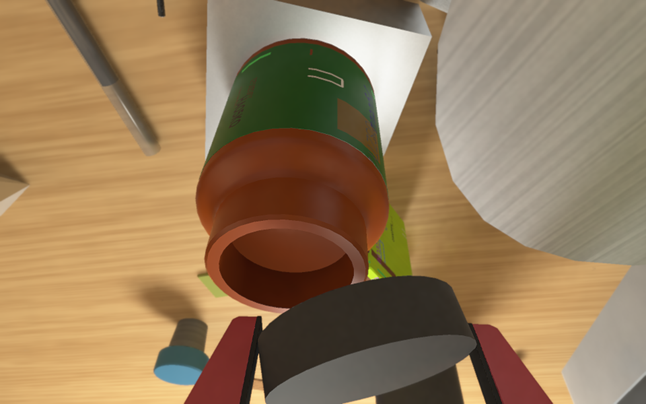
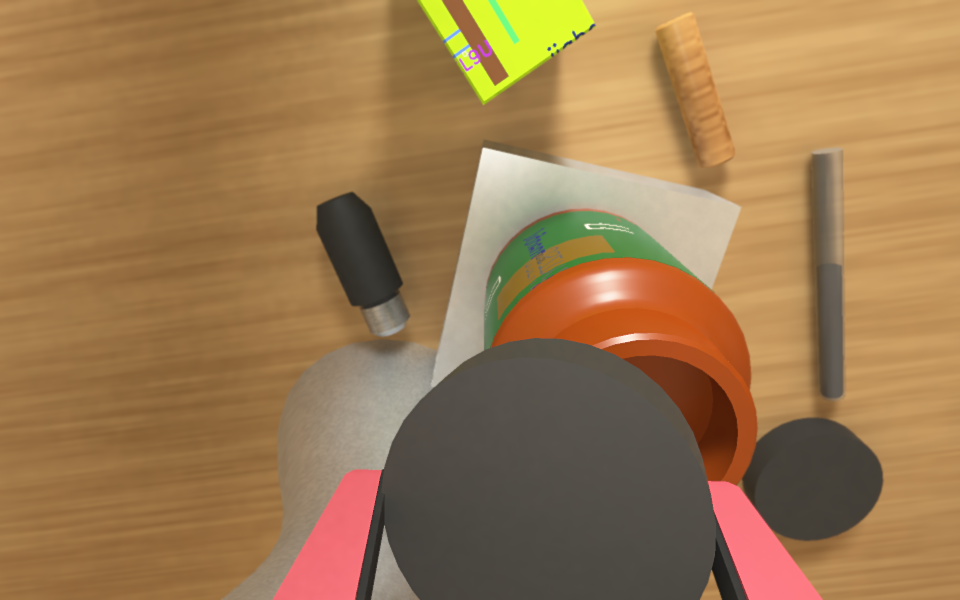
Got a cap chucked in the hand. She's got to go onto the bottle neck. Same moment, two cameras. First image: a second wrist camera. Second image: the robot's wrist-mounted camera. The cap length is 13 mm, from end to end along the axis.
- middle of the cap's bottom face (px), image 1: (357, 323)
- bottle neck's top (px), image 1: (286, 273)
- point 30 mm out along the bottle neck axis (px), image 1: (274, 391)
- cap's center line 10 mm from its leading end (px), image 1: (369, 365)
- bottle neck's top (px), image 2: (640, 443)
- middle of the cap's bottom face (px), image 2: (549, 481)
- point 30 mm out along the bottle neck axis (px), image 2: (693, 564)
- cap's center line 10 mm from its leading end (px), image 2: (540, 512)
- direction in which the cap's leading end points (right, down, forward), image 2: [0.25, -0.16, 0.95]
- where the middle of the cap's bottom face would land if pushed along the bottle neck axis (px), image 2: (542, 437)
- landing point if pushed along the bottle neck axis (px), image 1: (355, 276)
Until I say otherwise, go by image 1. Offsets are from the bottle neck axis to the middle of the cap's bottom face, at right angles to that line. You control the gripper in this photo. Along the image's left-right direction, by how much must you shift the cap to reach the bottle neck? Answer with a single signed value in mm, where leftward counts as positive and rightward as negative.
+18 mm
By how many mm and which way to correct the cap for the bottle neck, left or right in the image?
18 mm left
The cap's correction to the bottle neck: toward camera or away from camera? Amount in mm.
Toward camera, 1 mm.
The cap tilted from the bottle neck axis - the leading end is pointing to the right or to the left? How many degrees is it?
14 degrees left
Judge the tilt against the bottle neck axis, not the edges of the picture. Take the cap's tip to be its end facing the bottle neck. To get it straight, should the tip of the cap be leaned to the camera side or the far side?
Lean it 9° to the far side.
